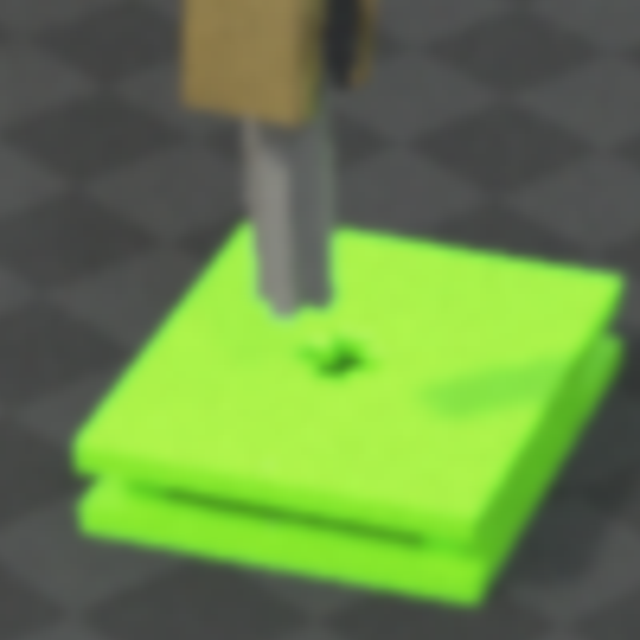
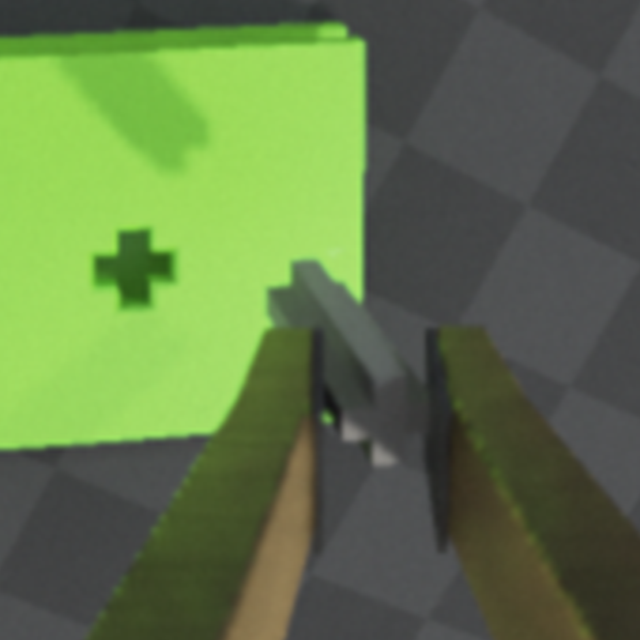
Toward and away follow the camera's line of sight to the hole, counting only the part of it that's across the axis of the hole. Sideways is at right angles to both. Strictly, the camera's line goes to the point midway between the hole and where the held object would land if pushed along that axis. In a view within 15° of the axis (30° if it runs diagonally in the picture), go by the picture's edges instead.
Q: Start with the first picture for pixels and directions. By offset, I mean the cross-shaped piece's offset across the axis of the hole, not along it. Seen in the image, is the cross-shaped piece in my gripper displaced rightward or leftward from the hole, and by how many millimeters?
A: Leftward, 4.8 mm

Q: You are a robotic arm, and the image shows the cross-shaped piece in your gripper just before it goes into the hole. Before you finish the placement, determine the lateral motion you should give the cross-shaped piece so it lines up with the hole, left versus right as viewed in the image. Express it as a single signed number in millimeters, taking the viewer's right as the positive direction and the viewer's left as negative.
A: +4.8 mm

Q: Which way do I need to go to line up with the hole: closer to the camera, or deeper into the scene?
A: Deeper into the scene.

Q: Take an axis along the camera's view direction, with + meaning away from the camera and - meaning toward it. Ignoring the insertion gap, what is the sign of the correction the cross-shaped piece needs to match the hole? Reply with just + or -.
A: +

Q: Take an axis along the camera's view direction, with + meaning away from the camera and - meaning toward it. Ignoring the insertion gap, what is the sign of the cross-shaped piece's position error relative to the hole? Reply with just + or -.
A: -
